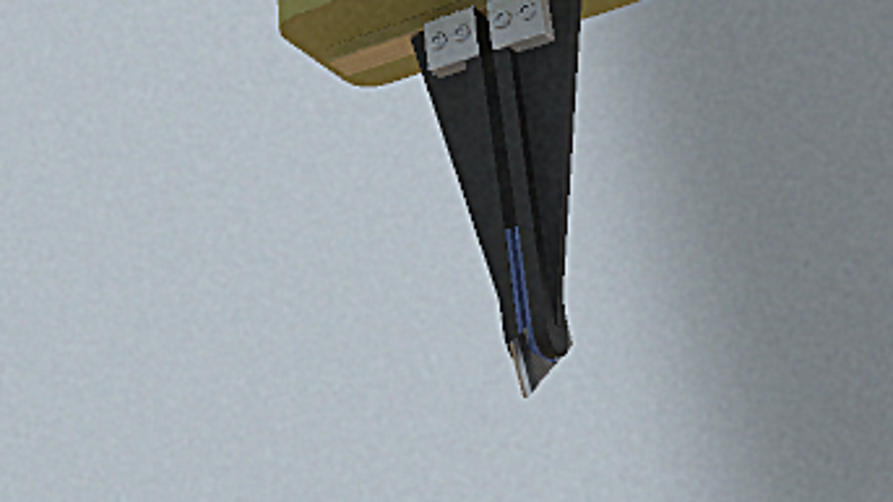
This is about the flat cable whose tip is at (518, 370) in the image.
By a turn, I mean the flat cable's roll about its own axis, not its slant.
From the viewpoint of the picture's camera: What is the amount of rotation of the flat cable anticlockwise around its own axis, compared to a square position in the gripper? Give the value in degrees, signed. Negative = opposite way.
-5
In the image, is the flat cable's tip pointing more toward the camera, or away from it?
toward
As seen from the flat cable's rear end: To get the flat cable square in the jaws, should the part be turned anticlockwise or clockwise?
clockwise
